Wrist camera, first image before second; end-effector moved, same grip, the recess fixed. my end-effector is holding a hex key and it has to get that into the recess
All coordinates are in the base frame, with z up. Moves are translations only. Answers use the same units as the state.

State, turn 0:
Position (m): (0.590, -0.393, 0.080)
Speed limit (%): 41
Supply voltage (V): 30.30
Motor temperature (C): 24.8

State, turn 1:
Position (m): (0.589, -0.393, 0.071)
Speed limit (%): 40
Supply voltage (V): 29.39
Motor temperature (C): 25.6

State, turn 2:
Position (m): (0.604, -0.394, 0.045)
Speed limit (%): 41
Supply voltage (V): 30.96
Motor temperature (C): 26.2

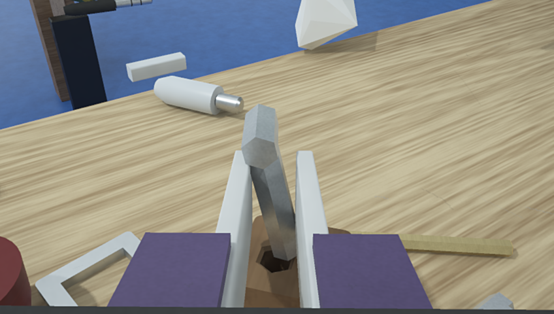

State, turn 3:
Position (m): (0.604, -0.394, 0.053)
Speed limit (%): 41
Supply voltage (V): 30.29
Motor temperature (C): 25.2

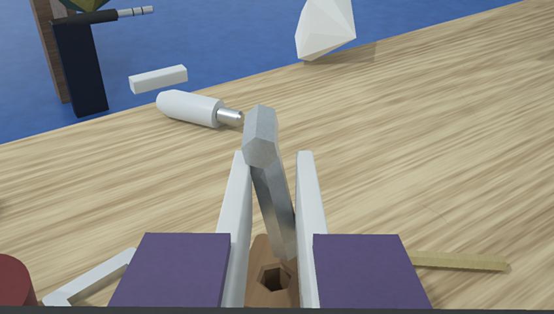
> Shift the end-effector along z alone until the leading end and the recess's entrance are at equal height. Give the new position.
(0.604, -0.394, 0.044)

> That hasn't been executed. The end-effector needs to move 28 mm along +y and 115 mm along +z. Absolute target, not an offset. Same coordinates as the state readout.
(0.604, -0.366, 0.168)
